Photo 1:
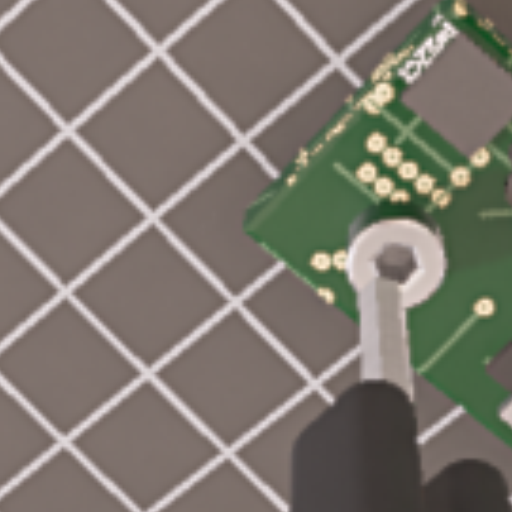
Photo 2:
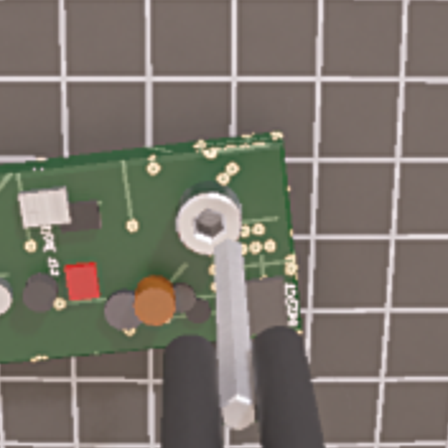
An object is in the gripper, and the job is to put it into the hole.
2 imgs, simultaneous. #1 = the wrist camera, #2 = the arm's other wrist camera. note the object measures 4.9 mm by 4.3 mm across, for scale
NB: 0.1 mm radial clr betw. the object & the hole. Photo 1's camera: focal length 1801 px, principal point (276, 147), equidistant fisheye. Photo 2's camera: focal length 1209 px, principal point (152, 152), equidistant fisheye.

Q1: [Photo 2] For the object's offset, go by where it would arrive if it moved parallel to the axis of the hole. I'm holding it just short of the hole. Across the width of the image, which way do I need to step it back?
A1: To the left.

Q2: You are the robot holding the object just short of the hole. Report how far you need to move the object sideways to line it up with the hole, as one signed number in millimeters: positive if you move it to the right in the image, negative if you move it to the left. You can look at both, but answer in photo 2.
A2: -2.8 mm
